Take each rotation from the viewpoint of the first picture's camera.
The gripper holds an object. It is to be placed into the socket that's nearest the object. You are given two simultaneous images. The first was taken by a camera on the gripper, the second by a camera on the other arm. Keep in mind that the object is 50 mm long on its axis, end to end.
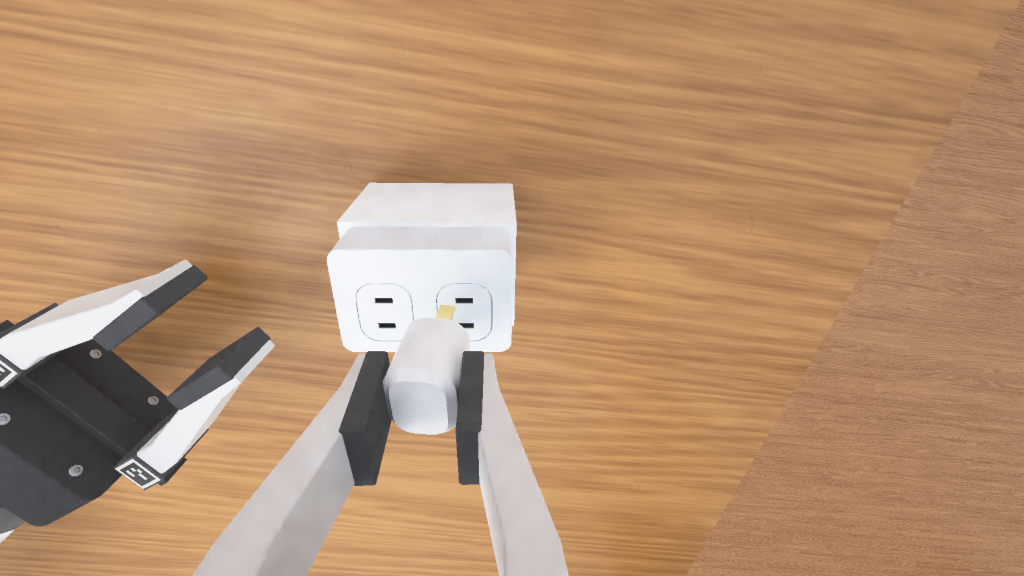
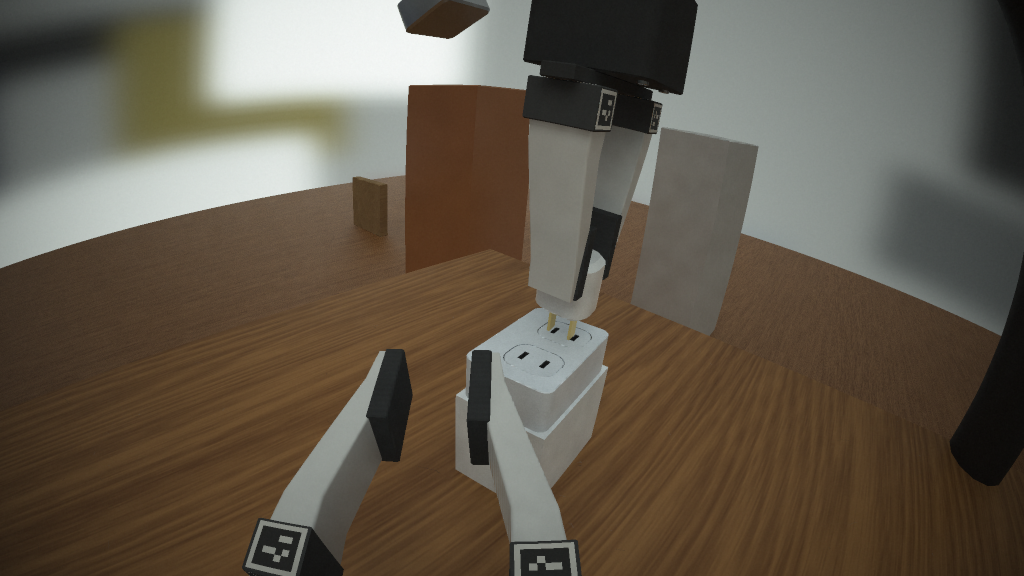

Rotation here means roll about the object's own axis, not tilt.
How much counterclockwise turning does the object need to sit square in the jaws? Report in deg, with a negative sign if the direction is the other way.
0
